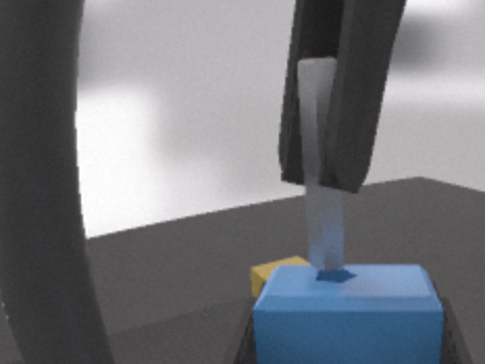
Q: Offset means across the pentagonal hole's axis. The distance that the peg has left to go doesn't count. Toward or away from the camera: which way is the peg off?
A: Away from the camera

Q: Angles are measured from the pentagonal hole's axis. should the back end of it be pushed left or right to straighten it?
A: right

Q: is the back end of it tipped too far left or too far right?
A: left

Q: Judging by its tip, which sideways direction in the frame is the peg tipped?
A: Right

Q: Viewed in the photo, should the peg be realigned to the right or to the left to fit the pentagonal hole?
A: Right

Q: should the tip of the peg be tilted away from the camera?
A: no

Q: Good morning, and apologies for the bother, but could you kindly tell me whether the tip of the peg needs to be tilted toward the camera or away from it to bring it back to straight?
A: Toward

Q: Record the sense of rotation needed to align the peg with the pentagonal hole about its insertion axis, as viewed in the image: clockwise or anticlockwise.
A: anticlockwise

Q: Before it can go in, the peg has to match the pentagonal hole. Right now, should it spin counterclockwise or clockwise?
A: counterclockwise

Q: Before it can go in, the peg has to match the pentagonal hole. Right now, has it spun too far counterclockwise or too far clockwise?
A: clockwise
